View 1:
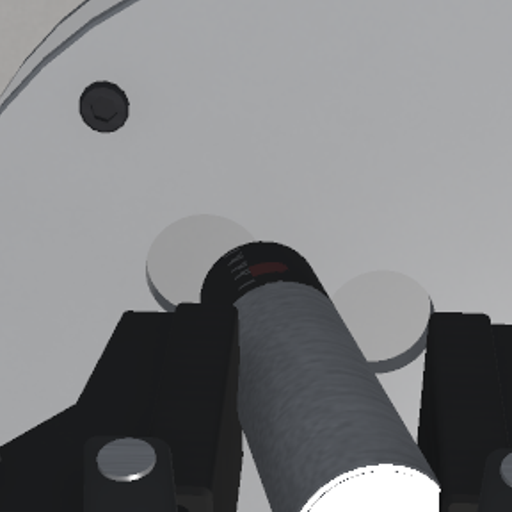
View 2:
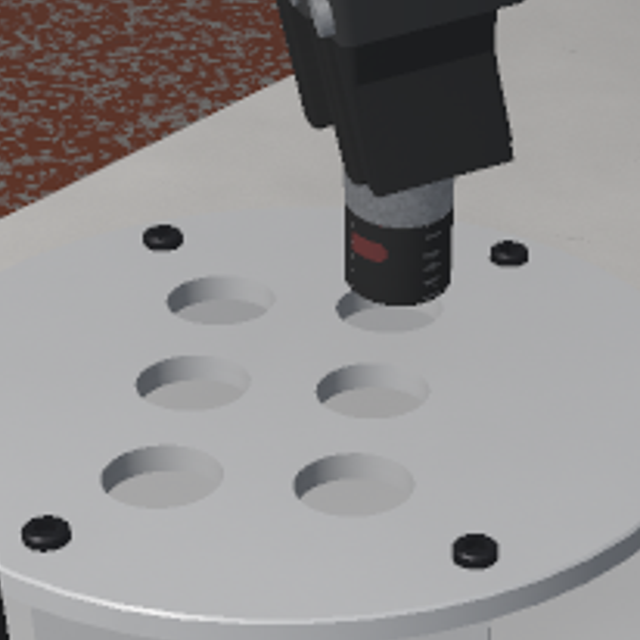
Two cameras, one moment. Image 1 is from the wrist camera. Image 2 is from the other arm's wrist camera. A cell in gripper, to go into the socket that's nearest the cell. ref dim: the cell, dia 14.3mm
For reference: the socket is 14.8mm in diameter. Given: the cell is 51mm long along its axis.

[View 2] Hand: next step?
Tilt the cell's back end 8 degrees away from the viewer, pivoting on its leading end. Move the cell 1 mm to the left and 6 mm away from the viewer. Then slide it straight in.
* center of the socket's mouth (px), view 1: (206, 271)
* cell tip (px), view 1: (259, 296)
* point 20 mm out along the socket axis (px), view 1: (208, 342)
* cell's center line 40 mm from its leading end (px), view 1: (342, 474)
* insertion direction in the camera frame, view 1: [-0.14, -0.51, 0.85]
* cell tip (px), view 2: (397, 277)
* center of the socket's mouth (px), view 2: (389, 307)
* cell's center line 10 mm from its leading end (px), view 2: (398, 213)
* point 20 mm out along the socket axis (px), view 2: (386, 171)
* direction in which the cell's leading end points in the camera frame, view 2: [-0.10, 0.71, 0.70]
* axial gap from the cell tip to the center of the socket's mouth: 8 mm
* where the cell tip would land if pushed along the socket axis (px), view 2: (398, 328)
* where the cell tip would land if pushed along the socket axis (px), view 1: (256, 272)

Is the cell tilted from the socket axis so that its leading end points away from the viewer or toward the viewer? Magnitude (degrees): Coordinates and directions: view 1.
0 degrees
